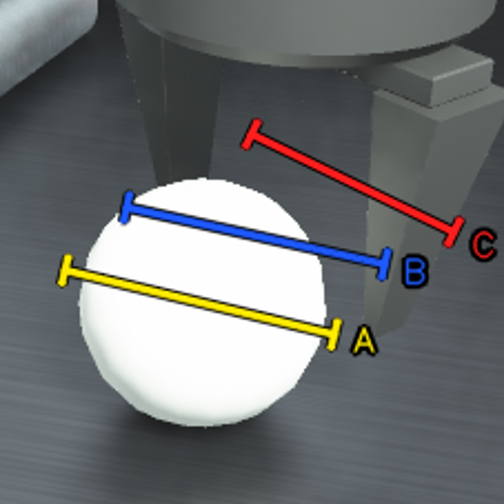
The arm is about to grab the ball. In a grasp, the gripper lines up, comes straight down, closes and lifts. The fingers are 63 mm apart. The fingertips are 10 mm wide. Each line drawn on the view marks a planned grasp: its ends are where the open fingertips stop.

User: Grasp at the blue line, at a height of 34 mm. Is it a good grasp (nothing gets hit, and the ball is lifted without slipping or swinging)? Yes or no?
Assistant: No
